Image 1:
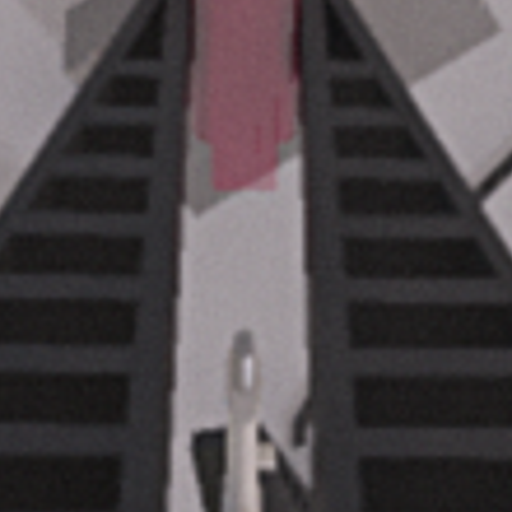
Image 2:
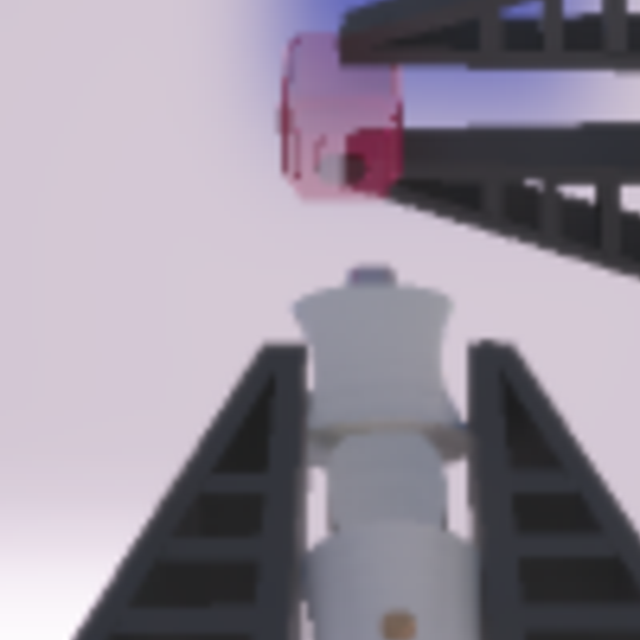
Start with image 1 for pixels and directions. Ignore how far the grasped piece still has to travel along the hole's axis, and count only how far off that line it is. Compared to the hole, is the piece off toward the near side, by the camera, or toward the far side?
Toward the near side, 2.3 mm.

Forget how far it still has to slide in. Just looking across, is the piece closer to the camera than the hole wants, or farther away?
closer
